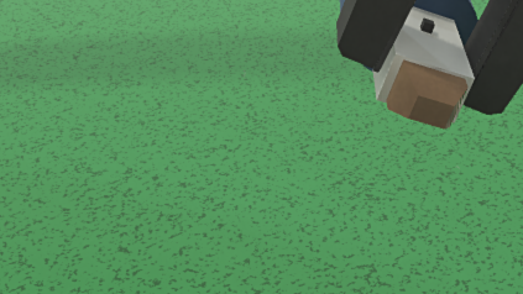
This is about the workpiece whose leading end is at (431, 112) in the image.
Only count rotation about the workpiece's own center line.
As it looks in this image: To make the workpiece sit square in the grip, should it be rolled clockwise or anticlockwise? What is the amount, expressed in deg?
5° clockwise
